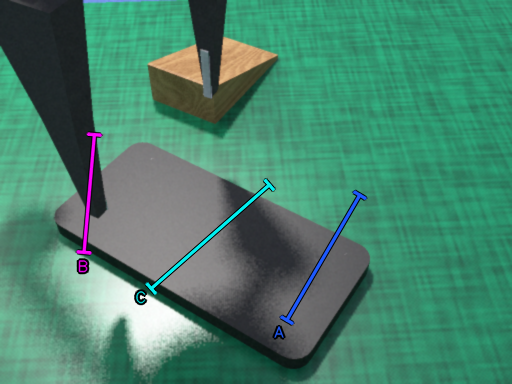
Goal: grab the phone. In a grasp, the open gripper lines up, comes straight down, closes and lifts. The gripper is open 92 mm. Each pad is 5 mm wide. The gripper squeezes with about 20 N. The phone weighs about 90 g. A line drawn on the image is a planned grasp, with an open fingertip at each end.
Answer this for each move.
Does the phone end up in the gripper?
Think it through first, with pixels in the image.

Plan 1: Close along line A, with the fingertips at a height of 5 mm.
Open fingertips: (286, 320) and (359, 195)
Way in: a finger hits the phone at (282, 314).
Answer: No
